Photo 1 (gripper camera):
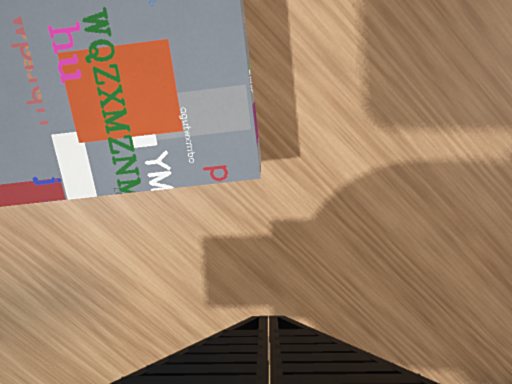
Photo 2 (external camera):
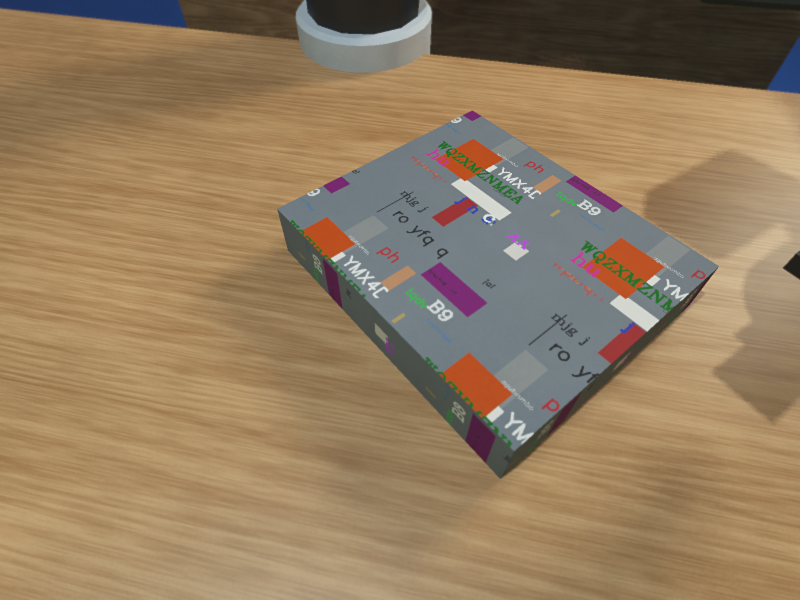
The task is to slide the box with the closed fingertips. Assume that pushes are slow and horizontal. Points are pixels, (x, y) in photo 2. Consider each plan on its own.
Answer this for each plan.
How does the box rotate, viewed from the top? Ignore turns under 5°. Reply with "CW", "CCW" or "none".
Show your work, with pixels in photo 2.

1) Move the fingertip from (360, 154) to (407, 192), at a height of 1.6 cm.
Center of mass: (483, 257)
Looking along the push, its line passes 0.1 cm right of the center of mass.
That leaves almost no lever to turn it.
Answer: none

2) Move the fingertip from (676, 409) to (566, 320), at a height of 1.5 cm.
Center of mass: (483, 257)
The line of the push goes through the center of mass.
That leaves almost no lever to turn it.
Answer: none

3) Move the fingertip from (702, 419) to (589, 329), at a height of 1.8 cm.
Center of mass: (483, 257)
Looking along the push, its line passes 0.1 cm right of the center of mass.
That leaves almost no lever to turn it.
Answer: none
